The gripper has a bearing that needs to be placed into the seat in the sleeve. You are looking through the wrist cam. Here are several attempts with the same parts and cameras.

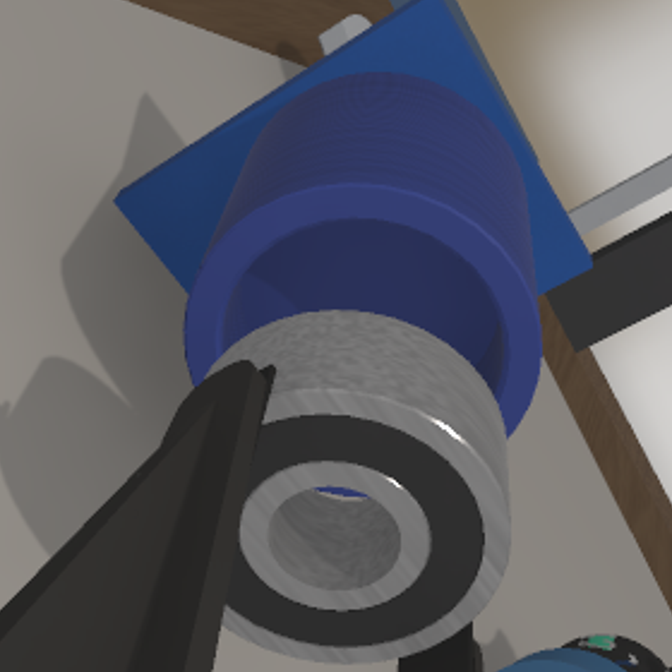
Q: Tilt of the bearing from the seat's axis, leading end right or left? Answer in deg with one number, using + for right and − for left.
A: 0
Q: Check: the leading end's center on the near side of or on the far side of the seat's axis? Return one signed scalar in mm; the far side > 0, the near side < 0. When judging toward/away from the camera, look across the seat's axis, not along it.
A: 0.0
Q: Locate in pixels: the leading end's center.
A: (347, 452)
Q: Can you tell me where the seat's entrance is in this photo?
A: (361, 356)
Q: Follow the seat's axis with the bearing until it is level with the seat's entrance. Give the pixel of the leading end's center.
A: (361, 356)
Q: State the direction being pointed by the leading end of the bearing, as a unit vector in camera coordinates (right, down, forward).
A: [0.04, -0.59, 0.81]

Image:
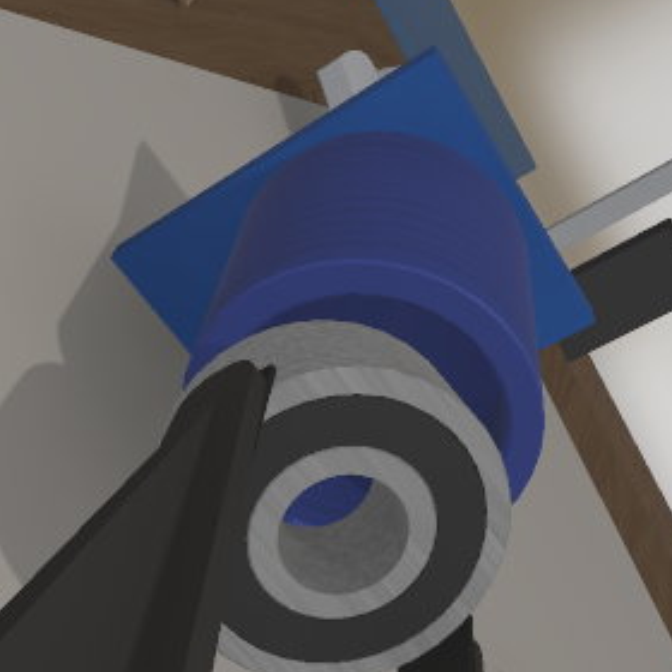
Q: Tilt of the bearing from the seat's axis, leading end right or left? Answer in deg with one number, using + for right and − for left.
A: -15
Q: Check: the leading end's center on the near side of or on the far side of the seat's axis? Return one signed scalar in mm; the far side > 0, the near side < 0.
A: -3.8
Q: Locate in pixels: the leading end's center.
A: (316, 473)
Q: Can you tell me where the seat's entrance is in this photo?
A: (362, 427)
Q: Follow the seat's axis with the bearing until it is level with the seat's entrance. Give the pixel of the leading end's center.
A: (329, 399)
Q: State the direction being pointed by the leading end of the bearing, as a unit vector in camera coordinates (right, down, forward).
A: [-0.25, -0.40, 0.88]

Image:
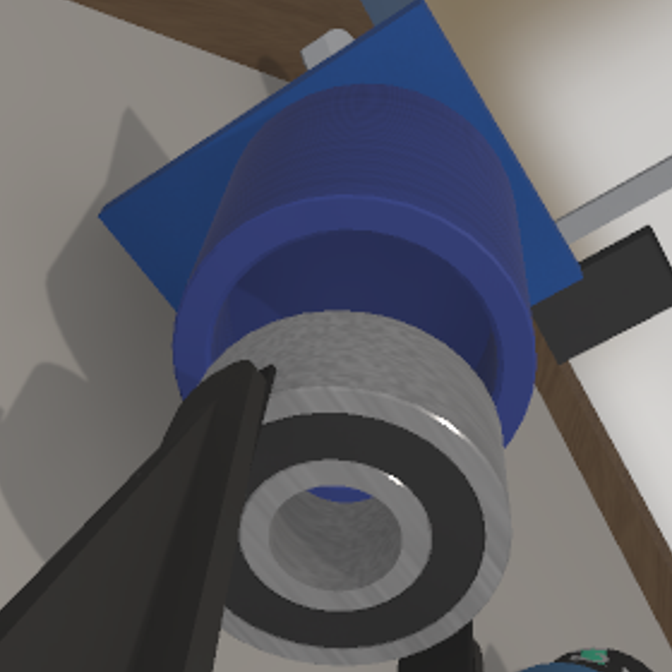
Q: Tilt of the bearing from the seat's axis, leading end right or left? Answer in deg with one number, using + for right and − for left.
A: -1
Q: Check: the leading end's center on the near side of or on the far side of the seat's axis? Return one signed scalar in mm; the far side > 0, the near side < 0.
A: 0.0
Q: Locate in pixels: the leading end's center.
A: (344, 454)
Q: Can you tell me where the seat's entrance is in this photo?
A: (354, 370)
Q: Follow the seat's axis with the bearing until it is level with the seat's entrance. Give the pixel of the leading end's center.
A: (354, 370)
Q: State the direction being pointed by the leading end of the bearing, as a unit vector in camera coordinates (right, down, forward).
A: [0.01, -0.57, 0.82]

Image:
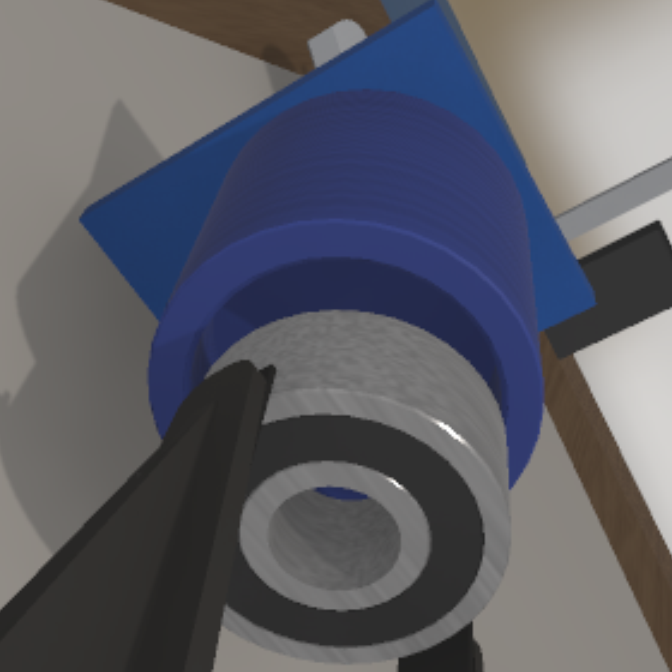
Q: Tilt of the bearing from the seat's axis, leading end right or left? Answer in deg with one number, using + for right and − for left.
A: 0
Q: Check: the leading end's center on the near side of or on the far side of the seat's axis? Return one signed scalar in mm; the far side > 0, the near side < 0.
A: 2.2
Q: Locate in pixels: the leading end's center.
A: (347, 452)
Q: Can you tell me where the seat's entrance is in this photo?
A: (345, 406)
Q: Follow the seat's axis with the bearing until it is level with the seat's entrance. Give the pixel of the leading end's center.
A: (352, 422)
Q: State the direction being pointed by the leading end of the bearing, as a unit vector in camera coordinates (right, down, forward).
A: [0.04, -0.59, 0.81]

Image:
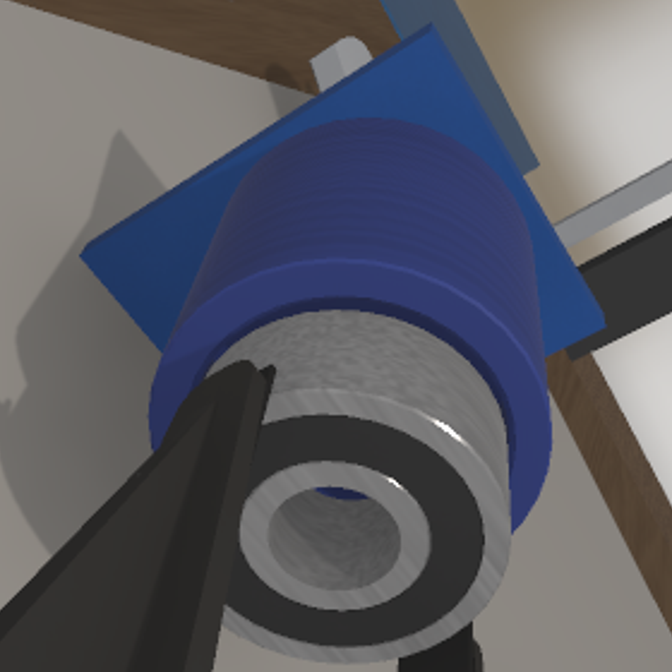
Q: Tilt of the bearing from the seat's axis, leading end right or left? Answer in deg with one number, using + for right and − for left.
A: 0
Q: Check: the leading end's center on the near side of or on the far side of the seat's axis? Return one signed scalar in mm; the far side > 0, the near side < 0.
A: -0.1
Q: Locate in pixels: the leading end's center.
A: (347, 452)
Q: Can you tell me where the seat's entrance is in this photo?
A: (349, 445)
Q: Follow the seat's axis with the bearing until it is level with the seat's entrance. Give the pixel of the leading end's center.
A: (348, 444)
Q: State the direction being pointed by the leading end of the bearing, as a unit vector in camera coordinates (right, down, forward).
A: [0.04, -0.59, 0.81]

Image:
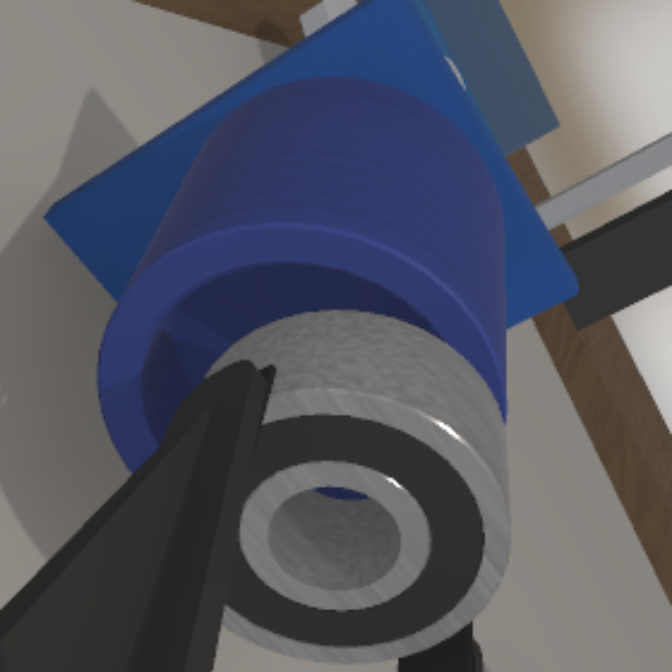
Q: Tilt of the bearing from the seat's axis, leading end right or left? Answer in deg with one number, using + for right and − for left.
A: -1
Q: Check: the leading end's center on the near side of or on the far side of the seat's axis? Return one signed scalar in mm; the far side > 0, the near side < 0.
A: 3.0
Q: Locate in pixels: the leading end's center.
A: (347, 452)
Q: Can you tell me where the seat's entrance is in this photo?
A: (300, 413)
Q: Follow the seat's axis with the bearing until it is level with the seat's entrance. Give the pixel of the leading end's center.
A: (349, 443)
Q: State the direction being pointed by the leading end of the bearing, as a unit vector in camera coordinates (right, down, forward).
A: [0.04, -0.59, 0.81]

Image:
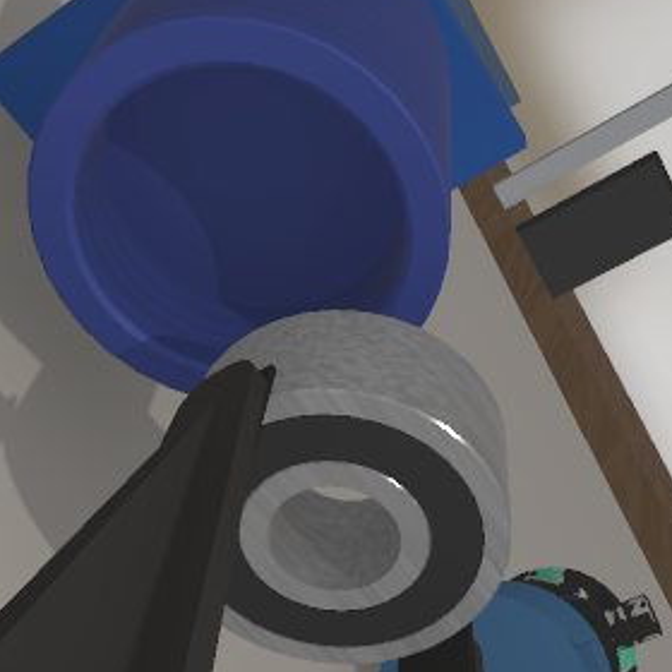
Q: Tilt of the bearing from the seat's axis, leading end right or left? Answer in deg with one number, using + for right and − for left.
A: 1
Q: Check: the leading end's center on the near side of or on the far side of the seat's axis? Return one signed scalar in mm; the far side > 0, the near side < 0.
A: 19.9
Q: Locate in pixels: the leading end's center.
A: (347, 452)
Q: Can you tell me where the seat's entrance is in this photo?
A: (239, 235)
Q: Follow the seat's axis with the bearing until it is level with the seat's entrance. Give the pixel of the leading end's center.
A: (353, 396)
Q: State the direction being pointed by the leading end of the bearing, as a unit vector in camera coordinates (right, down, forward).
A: [0.04, -0.59, 0.81]

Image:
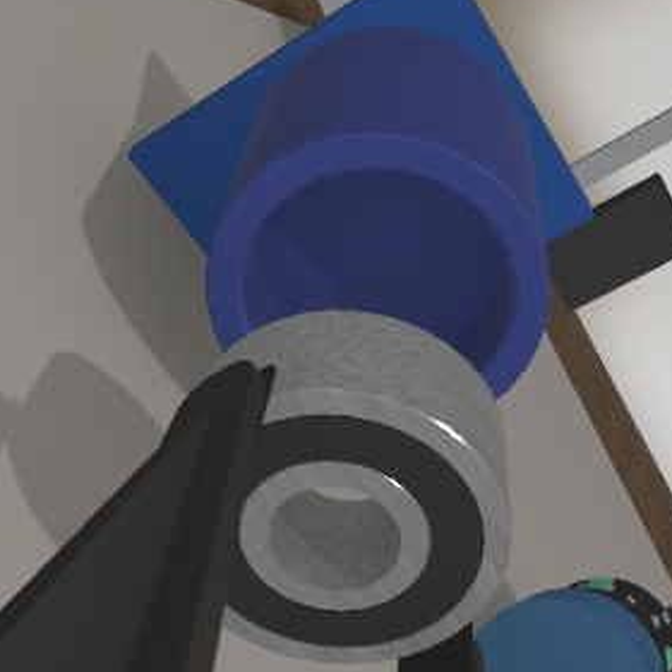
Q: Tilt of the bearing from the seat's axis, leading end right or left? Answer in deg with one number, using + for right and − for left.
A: 1
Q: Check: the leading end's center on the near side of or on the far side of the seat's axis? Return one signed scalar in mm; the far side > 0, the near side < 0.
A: 2.4
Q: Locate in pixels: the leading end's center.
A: (347, 452)
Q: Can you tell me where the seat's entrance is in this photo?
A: (377, 301)
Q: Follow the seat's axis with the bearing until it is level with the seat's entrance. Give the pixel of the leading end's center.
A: (363, 314)
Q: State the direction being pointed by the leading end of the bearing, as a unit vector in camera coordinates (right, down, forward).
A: [0.04, -0.59, 0.81]
